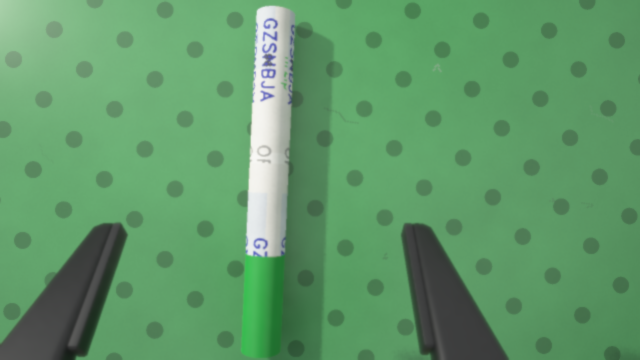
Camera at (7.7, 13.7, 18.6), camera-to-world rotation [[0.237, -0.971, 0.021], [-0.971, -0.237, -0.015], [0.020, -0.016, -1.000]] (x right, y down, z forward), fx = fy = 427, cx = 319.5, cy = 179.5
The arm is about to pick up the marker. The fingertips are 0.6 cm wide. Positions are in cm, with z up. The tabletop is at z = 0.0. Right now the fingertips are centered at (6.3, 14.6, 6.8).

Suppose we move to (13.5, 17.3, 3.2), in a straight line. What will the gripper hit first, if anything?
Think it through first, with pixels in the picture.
Path of the gripper's tip: (264, 228) to (251, 8)
Height above the table: 6.8 cm to 3.2 cm
Nothing is in the way.
Answer: Nothing

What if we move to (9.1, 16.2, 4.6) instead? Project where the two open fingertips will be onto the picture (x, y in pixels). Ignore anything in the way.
(129, 125) and (362, 127)

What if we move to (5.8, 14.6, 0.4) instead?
(188, 224) and (367, 224)

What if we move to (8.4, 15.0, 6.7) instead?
(133, 151) and (406, 152)

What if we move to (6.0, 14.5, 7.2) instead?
(119, 239) and (406, 239)
